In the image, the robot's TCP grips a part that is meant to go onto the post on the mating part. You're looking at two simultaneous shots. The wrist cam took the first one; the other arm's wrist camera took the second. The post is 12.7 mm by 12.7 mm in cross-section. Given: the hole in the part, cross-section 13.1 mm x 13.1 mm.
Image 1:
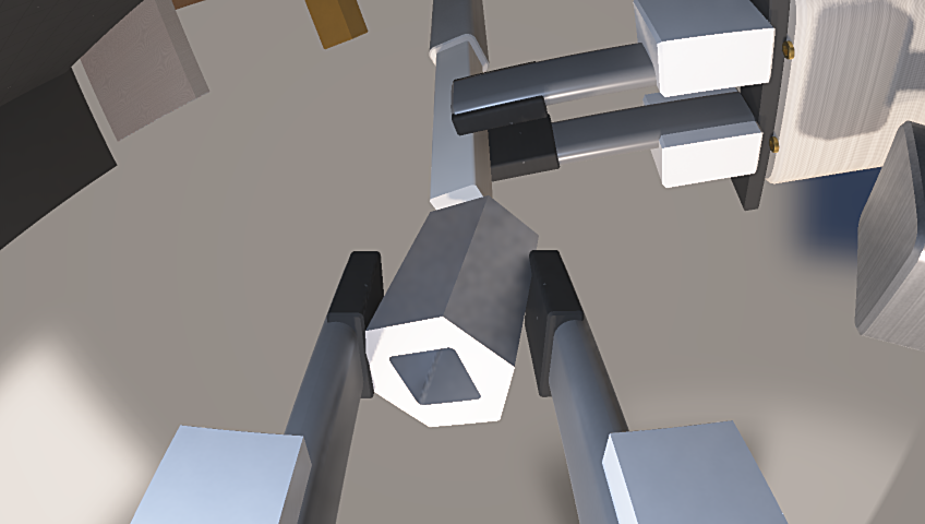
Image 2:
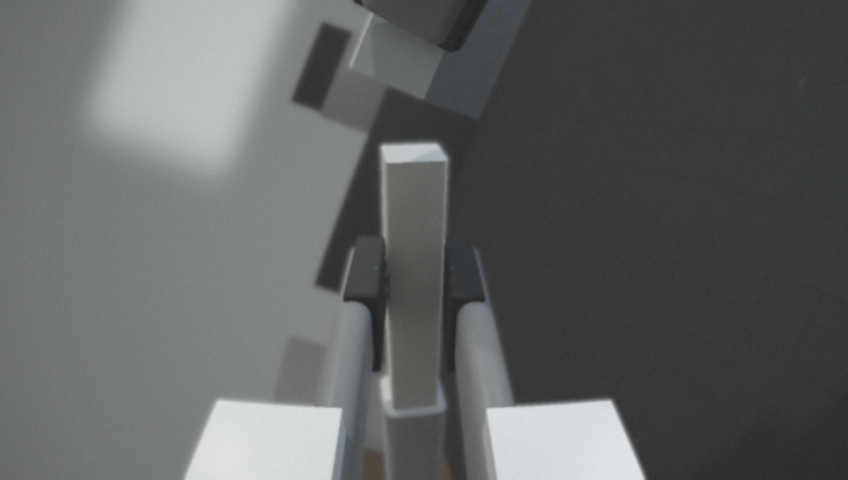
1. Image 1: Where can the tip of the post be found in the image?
(462, 207)

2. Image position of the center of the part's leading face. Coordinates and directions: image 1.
(480, 248)

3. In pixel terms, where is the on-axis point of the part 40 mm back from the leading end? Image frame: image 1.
(437, 371)

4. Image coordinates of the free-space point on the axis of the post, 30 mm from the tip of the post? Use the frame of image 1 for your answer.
(464, 309)

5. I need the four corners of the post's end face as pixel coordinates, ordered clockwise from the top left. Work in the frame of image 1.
(428, 199), (474, 183), (495, 214), (451, 228)

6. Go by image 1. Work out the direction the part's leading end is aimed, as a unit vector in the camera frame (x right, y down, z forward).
[0.21, -0.56, 0.80]

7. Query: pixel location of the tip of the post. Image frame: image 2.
(413, 152)

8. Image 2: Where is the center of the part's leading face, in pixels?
(410, 91)

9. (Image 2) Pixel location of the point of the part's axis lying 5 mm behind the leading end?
(420, 68)

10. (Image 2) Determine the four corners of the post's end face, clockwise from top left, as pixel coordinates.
(381, 145), (436, 143), (448, 160), (386, 162)

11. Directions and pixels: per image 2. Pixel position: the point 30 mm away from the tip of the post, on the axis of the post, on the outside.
(414, 9)

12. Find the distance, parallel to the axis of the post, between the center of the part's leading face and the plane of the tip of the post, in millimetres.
13.8 mm

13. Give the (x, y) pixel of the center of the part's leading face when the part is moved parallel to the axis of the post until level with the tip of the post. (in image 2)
(409, 158)

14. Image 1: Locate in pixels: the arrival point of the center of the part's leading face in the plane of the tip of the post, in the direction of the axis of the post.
(478, 205)

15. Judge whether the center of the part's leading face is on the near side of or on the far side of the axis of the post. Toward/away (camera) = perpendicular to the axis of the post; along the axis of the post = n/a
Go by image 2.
near side

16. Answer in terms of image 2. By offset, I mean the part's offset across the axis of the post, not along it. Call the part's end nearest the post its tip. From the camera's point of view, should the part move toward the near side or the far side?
Toward the far side.

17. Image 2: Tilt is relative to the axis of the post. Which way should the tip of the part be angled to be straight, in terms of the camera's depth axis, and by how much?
Away from the camera, 8°

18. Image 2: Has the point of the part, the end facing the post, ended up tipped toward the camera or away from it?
Toward the camera

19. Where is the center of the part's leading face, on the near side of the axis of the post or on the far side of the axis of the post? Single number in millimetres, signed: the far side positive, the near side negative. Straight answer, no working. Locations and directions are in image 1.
-0.4
